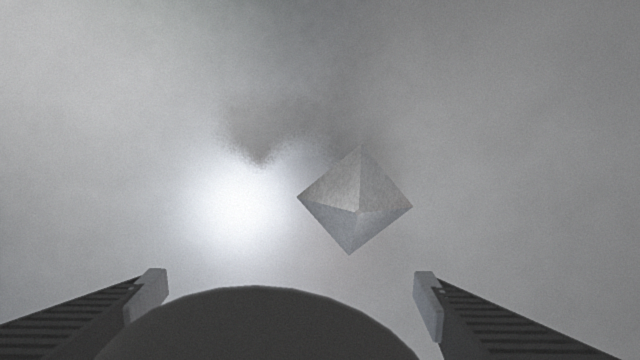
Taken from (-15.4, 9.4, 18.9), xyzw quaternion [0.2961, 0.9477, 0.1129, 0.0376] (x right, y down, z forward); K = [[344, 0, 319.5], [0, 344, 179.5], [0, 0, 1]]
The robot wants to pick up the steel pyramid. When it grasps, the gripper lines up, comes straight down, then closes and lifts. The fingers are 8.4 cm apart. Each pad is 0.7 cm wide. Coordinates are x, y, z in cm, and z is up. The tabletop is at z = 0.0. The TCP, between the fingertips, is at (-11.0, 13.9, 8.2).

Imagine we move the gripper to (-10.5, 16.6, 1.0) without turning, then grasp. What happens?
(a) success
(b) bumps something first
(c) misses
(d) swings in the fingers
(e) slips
c

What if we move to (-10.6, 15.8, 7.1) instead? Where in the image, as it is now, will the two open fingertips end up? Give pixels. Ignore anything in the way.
(203, 307) and (421, 309)

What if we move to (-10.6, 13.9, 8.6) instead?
(153, 294) and (405, 297)

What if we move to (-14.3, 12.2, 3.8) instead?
(242, 162) and (430, 164)

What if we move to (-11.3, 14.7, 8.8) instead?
(181, 303) and (436, 305)
